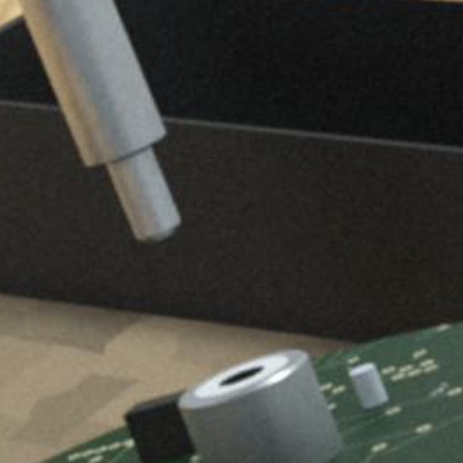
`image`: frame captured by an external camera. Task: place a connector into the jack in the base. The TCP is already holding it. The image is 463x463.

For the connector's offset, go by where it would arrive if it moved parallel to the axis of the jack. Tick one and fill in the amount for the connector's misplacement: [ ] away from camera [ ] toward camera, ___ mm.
Toward camera, 8.8 mm
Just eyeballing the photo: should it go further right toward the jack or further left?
It should go further right.
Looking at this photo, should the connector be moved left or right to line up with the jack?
It should be moved right.
